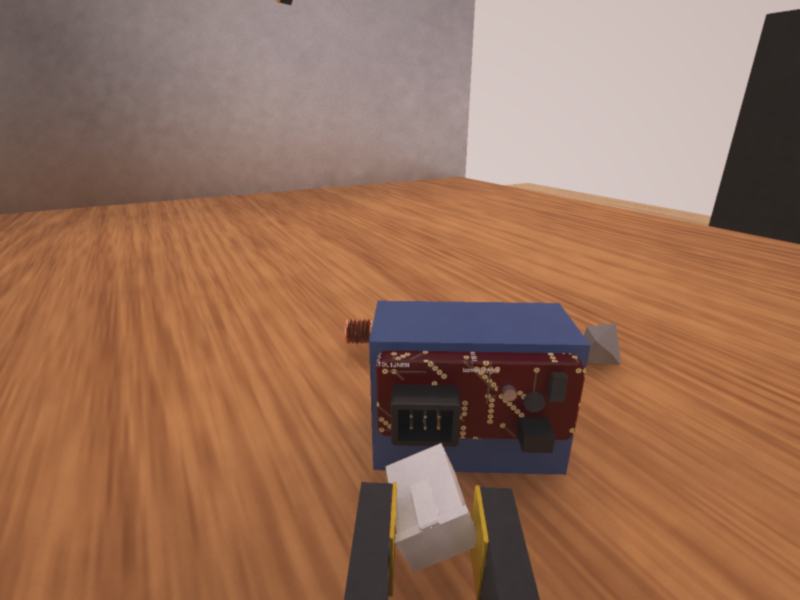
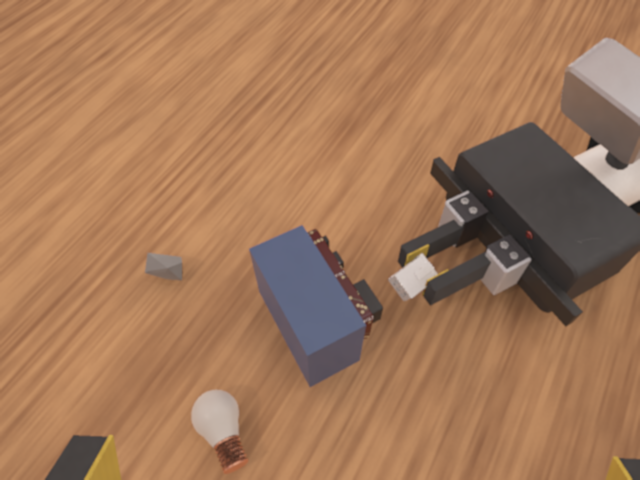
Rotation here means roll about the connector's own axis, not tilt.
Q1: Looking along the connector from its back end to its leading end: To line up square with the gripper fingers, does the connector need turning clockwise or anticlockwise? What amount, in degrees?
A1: 22.7 degrees clockwise

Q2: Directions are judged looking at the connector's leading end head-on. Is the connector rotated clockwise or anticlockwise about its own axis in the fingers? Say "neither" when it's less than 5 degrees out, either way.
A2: Clockwise

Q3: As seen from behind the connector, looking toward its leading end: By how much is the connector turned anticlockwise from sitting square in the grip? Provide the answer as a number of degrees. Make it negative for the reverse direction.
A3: 22.7

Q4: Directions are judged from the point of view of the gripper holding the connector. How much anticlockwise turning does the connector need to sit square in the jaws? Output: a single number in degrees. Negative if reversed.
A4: -22.7
